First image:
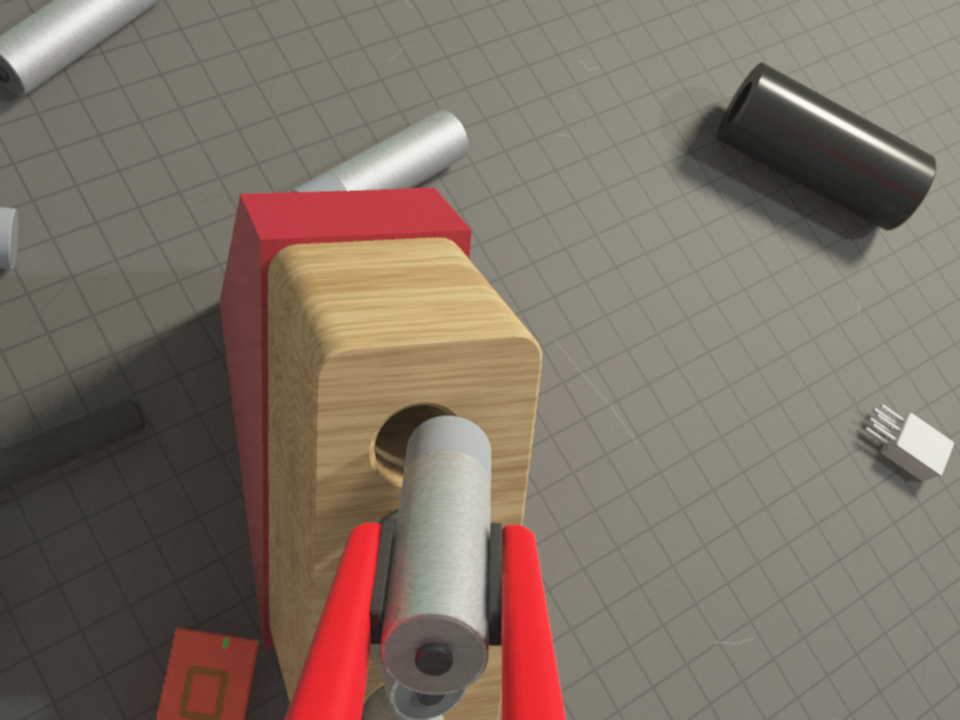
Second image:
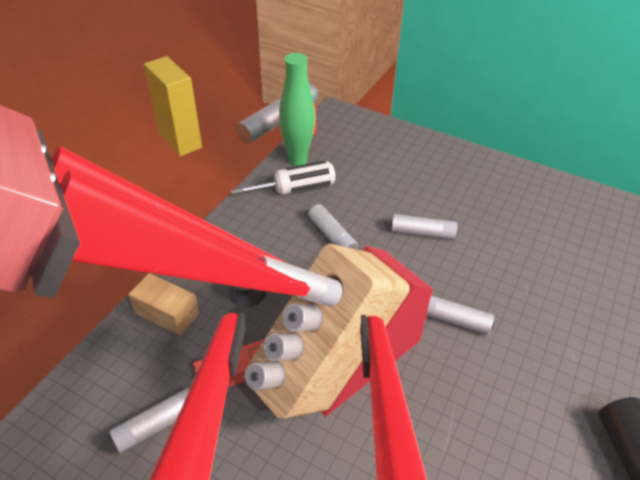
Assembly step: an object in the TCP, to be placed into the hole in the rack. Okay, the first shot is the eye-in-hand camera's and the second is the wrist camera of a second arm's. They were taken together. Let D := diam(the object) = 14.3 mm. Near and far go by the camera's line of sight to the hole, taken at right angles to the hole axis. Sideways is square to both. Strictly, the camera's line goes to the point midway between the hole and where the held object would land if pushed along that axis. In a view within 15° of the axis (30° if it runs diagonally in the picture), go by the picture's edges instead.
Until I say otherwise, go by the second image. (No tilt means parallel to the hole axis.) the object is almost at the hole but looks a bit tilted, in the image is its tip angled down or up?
its tip is angled down.
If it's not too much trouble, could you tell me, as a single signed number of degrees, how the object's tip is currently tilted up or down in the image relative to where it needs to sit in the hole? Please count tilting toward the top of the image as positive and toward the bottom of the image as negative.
-10°
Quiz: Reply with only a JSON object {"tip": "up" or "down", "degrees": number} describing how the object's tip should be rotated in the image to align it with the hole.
{"tip": "up", "degrees": 10}
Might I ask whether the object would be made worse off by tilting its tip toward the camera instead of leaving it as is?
Yes
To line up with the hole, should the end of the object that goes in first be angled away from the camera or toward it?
away
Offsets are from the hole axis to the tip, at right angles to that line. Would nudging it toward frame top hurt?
No
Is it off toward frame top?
No
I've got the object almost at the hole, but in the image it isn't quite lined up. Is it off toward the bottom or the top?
bottom
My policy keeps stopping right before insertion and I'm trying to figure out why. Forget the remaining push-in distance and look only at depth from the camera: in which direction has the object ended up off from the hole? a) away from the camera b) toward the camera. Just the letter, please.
b
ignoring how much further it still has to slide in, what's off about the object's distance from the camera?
it's too close
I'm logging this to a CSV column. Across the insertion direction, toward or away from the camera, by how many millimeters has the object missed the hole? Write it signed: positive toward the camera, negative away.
4
